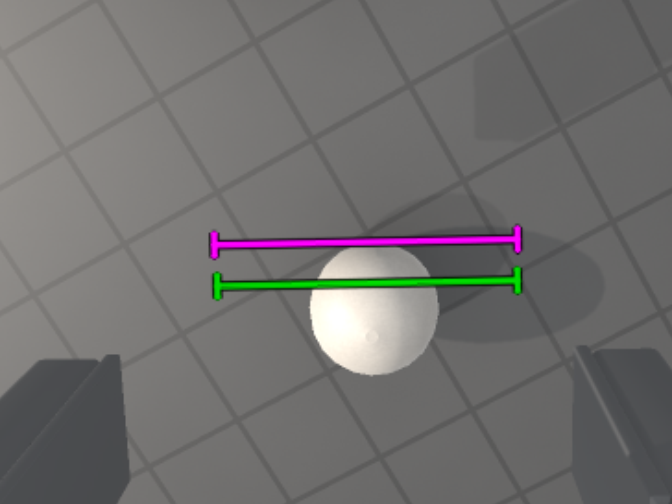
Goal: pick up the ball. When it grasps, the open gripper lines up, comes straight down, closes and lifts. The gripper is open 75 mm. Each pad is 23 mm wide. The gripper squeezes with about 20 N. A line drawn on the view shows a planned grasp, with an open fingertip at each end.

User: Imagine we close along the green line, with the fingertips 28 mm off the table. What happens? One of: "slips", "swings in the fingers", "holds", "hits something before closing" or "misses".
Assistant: slips
